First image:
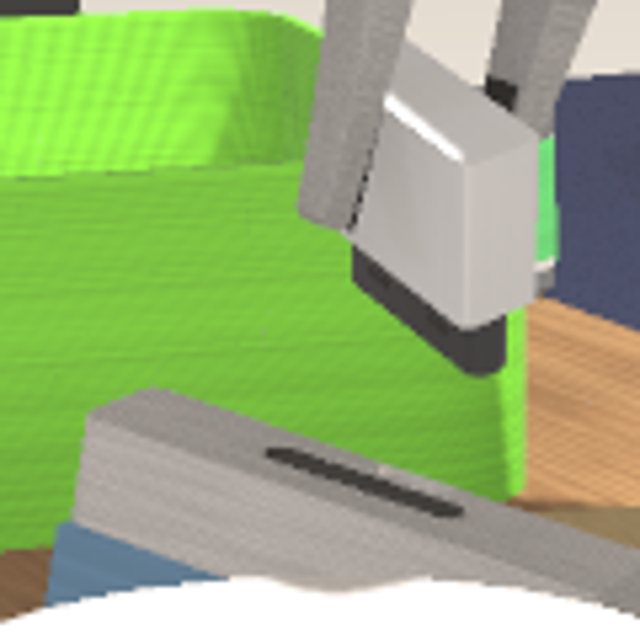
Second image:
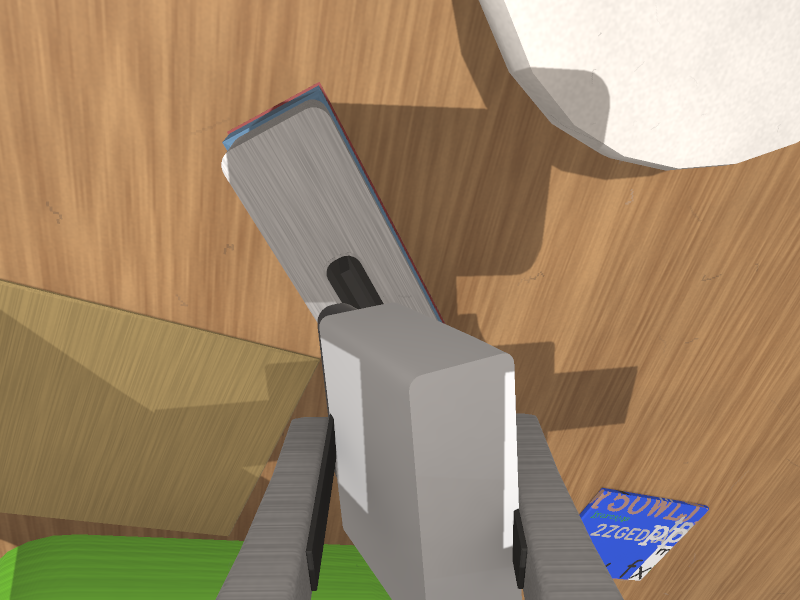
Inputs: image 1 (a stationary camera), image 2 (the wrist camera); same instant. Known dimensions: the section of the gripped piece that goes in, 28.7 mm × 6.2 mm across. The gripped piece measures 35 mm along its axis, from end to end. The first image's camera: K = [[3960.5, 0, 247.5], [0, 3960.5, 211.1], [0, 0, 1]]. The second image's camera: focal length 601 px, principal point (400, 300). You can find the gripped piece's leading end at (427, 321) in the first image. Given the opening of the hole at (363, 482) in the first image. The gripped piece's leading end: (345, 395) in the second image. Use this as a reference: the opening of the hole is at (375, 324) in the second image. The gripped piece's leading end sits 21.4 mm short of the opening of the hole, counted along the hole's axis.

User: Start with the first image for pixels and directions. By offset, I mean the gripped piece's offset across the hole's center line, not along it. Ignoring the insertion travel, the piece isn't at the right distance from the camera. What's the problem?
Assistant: It's too far from the camera.

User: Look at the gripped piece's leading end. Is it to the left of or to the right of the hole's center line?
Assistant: Right

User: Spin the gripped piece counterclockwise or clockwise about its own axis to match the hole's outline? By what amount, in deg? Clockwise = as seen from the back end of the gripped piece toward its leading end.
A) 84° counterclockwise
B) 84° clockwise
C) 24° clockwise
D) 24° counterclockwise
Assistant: D

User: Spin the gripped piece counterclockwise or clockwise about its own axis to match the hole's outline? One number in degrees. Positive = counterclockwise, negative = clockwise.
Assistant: 24

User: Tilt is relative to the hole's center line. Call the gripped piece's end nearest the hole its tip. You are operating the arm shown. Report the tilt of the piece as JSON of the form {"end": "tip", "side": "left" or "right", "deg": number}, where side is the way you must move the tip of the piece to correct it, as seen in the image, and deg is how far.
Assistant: {"end": "tip", "side": "left", "deg": 8}

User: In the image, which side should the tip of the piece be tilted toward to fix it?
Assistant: Left

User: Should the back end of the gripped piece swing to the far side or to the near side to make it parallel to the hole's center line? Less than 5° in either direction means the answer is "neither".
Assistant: Far side

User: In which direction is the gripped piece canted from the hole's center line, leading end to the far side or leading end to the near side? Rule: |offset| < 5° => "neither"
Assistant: Far side

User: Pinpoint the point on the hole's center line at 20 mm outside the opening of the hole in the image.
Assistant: (388, 337)

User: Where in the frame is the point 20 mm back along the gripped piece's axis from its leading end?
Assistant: (428, 193)

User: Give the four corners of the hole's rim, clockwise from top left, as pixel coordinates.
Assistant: (255, 454), (279, 443), (472, 510), (450, 522)

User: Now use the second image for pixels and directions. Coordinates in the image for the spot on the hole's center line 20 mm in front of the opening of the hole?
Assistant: (389, 379)

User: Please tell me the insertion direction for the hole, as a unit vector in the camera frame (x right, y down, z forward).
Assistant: [-0.14, -0.39, 0.91]

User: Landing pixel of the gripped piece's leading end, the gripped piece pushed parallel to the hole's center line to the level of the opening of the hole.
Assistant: (337, 333)

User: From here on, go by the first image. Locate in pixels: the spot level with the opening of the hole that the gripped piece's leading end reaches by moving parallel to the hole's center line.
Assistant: (399, 474)
